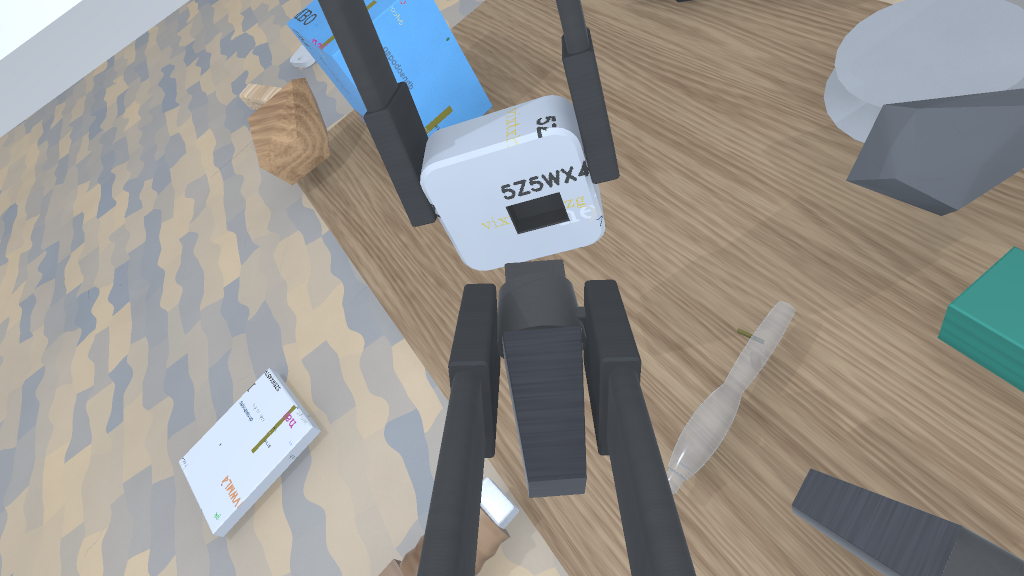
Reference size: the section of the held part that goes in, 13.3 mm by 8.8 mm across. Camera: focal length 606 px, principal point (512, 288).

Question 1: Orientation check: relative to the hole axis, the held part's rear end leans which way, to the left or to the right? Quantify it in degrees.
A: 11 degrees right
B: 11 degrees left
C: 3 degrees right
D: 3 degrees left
C
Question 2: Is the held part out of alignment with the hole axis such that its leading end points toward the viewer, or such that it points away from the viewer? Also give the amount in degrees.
toward, 6 degrees
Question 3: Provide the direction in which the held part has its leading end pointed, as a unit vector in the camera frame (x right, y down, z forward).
[-0.06, -0.78, 0.62]
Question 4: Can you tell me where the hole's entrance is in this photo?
(538, 213)
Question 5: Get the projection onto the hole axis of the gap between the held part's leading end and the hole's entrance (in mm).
21.0 mm
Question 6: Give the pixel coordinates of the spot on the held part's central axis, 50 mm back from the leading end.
(556, 484)
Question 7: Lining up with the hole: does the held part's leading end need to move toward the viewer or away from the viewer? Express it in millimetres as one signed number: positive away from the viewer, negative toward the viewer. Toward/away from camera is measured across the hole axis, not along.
-0.5
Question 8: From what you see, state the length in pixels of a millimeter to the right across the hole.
3.9
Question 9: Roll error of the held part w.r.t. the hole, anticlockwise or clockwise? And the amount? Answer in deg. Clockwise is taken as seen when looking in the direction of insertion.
clockwise, 17 degrees
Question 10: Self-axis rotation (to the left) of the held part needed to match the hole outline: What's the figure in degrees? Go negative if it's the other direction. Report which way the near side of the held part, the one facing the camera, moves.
17
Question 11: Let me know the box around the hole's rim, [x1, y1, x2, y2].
[507, 193, 568, 233]
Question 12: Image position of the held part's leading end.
(533, 272)
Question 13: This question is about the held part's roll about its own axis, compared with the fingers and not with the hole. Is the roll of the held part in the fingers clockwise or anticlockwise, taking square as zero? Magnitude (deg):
0 degrees
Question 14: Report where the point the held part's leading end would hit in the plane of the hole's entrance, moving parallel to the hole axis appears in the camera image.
(532, 215)
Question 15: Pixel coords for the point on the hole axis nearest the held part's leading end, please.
(540, 271)
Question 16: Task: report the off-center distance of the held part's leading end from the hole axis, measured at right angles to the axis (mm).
1.6 mm
